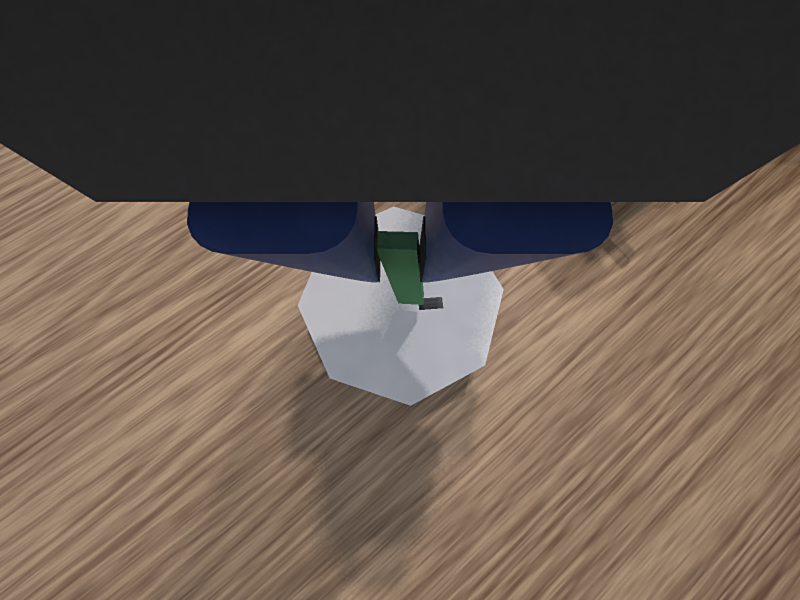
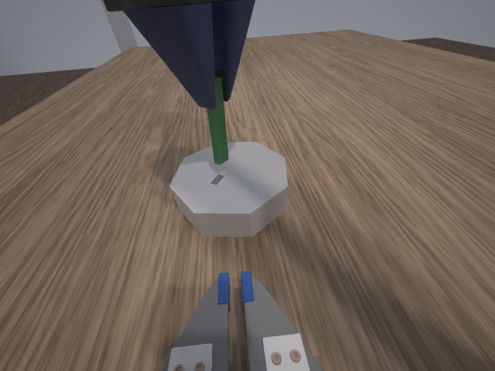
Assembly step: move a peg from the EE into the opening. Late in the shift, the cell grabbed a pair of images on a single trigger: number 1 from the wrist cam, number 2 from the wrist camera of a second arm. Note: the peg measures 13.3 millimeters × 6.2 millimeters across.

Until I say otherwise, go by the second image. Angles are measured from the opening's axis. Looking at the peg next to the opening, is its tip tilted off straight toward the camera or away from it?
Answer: Its tip is tilted off toward the camera.
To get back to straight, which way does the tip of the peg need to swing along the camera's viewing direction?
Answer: Away from the camera
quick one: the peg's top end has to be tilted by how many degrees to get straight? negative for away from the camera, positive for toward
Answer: +4°
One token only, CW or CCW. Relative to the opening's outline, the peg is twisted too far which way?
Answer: CW
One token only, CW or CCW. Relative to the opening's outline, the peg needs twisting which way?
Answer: CCW
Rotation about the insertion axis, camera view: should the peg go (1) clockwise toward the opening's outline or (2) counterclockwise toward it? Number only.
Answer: 2
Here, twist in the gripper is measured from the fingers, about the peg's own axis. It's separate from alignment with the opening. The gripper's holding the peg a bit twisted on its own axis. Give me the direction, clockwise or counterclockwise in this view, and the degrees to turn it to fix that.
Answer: Counterclockwise, 5°
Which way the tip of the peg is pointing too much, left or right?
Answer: It points too much to the left.
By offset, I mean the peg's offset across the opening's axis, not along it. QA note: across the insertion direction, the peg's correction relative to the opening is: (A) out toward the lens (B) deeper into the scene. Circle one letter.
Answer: A
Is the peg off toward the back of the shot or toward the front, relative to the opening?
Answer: Toward the back
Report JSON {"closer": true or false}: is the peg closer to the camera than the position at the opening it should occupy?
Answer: {"closer": false}
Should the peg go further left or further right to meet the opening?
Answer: left
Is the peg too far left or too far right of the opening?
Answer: right
